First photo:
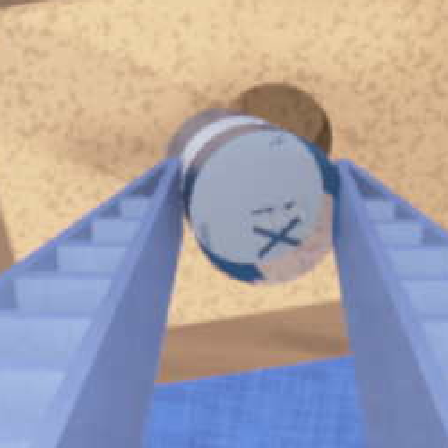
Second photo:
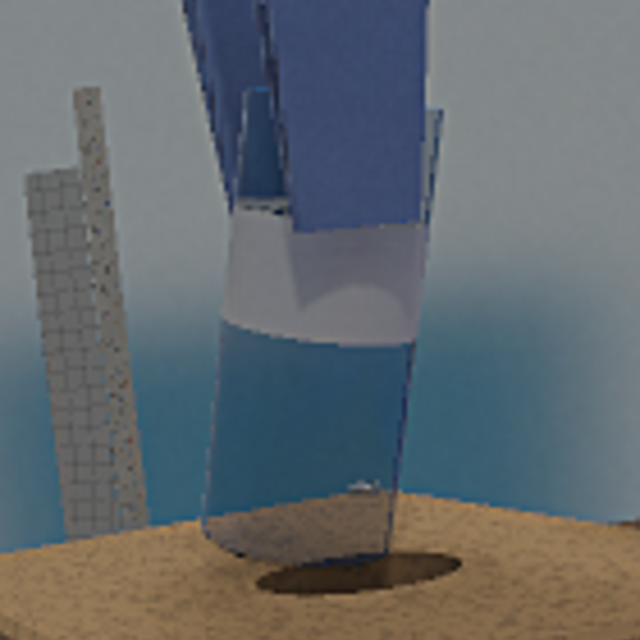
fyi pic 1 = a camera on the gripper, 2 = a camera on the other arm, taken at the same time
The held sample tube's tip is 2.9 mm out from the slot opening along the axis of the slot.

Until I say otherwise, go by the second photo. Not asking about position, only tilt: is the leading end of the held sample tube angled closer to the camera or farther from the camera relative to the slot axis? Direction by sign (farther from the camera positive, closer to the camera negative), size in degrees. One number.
7
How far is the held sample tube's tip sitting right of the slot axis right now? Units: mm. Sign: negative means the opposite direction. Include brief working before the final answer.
Leading end at (295, 543), slot at (358, 572)
Gap along the axis ≈ 2.9 mm
Pushed straight in, it lands at (297, 564)
Its miss has a component of 59.7 px left
Scale that way ≈ 7.69 px/mm
Offset = 59.7 / 7.69 = 7.8 mm
Answer: -7.8
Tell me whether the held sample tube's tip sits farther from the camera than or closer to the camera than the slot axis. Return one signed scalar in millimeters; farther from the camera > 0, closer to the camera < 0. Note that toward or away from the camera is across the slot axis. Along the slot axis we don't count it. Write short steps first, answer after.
The second photo: leading end at (295, 543), slot at (358, 572)
The first photo: leading end at (220, 163), slot at (274, 140)
Let g be the gap along the axis, d the offset away from the second photo's camera, and s the offset to the right in the second photo
s ≈ -7.8 mm
In the second photo it looks 4.8 mm out along the axis: 0.98 g + 0.18 d = 4.8
In the first photo it looks -12.4 mm across the axis (right is positive): -0.94 d + 0.33 s = -12.4
Solving: g = 3.0 mm, d = 10.5 mm
Answer: 10.5
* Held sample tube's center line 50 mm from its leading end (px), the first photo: (259, 199)
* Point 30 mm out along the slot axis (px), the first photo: (276, 181)
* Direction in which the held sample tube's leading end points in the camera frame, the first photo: [-0.19, -0.14, 0.97]
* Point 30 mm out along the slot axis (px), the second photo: (333, 337)
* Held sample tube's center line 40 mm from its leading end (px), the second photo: (328, 244)
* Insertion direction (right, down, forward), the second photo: [0.11, 0.99, 0.12]
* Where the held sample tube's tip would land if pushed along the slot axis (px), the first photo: (221, 159)
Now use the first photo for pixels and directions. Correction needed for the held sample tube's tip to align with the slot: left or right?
Right
